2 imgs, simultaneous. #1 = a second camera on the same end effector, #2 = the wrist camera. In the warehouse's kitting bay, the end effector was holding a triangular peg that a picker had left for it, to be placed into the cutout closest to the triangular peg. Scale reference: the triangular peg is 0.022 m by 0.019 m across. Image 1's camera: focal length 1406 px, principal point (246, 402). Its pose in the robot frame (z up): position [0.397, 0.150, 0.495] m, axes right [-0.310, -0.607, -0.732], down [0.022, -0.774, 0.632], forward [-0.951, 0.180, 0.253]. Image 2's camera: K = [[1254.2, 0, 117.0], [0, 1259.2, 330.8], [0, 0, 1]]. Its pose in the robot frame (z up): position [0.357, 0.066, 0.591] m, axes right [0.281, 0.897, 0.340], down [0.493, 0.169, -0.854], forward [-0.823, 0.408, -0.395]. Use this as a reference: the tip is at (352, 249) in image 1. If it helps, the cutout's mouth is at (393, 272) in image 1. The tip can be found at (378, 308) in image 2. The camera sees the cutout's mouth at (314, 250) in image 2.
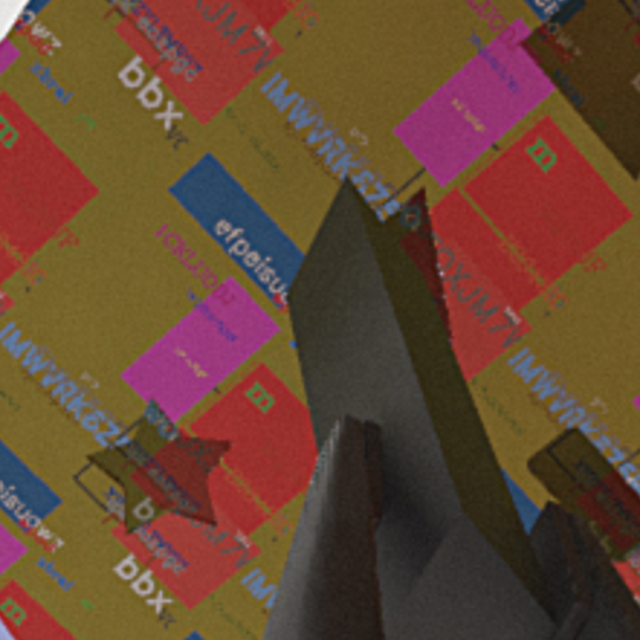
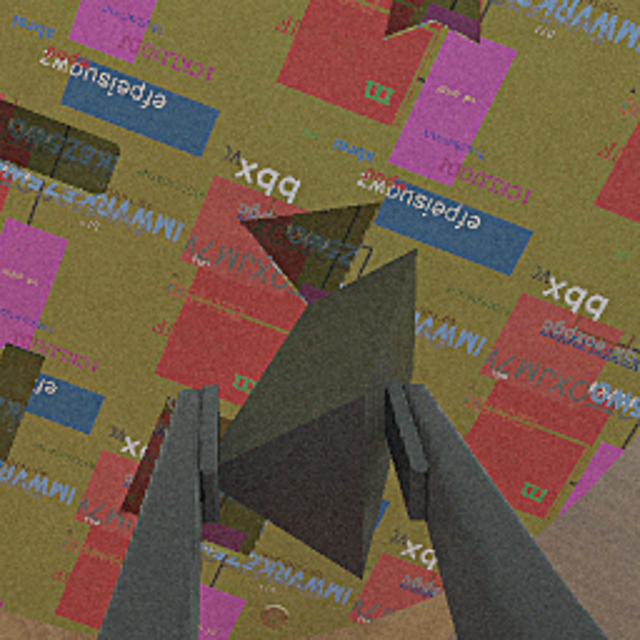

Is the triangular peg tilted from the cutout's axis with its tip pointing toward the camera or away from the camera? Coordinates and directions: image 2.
away
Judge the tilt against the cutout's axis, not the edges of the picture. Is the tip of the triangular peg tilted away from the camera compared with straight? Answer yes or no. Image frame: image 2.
yes
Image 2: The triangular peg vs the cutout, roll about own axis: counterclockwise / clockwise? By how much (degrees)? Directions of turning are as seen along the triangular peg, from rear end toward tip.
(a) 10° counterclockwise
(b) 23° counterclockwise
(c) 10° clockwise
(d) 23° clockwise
b
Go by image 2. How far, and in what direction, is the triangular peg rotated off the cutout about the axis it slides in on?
23 degrees counterclockwise
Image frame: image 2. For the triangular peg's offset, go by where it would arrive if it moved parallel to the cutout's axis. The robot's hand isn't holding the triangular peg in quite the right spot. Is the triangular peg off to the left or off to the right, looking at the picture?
It's off to the right.
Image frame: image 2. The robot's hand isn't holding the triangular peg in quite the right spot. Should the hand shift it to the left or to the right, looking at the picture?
It should shift it to the left.
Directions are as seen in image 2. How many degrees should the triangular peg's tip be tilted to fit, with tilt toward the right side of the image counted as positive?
-9°
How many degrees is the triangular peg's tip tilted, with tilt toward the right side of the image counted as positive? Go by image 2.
9°
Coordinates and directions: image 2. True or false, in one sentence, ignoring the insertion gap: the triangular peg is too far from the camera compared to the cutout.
True, it is too far from the camera.
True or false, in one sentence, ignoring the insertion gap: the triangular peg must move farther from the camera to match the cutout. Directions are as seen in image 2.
False, it must not move farther from the camera.
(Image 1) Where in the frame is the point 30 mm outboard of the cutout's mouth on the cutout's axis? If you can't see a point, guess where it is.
(403, 320)
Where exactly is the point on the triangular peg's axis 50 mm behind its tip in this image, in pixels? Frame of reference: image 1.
(405, 419)
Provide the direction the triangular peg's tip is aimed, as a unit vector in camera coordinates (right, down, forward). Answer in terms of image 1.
[-0.07, -0.51, 0.85]
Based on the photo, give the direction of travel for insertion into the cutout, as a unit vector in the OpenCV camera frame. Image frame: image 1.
[0.05, -0.32, 0.95]
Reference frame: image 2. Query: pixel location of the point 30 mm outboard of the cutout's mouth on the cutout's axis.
(323, 309)
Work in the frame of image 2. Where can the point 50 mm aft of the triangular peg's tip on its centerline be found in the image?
(345, 389)
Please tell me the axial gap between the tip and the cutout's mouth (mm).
18.8 mm
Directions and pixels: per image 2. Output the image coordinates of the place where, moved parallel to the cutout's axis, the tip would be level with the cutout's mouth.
(368, 271)
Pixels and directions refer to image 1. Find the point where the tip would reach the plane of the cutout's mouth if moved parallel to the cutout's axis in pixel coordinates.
(349, 224)
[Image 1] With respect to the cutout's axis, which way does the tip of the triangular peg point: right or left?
left
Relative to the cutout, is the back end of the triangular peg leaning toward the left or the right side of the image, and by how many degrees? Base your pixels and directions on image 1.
Toward the right side, 7 degrees
